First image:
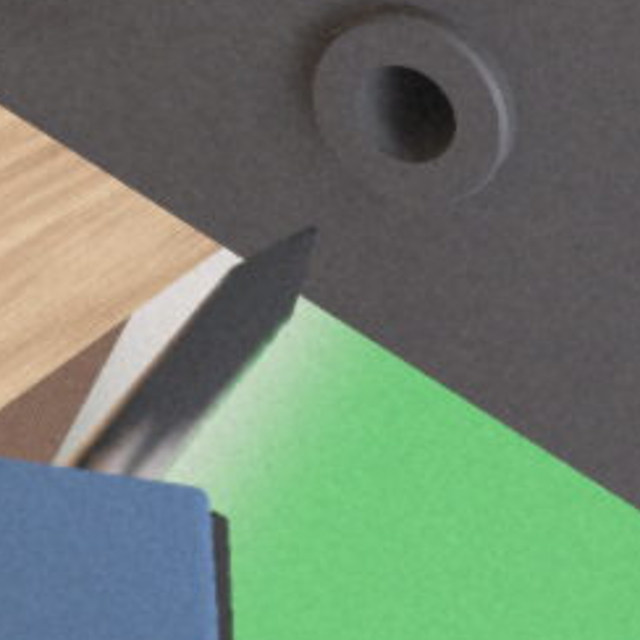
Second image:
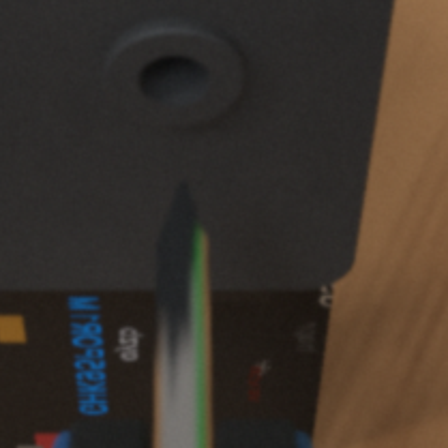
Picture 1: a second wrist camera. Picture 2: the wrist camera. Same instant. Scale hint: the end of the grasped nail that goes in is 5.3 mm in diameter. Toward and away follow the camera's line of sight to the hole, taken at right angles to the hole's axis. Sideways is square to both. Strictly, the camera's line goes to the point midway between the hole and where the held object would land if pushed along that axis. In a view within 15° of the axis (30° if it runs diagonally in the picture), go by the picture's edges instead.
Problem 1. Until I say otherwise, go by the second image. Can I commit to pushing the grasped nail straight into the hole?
Yes. It's lined up and straight, so slide it straight in.
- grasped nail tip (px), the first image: [312, 230]
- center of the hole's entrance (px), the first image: [404, 115]
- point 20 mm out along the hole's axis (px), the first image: [275, 271]
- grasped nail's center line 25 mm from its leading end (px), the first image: [130, 450]
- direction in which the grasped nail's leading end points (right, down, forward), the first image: [0.53, -0.66, 0.53]
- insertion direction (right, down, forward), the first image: [0.53, -0.66, 0.53]
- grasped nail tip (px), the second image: [182, 183]
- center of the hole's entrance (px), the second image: [174, 81]
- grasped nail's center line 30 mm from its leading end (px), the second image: [182, 439]
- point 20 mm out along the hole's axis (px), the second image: [174, 231]
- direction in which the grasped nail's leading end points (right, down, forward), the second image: [0.00, -0.84, 0.54]
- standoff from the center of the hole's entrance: 14 mm
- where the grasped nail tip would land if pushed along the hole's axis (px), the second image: [182, 81]
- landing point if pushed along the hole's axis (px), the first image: [400, 124]
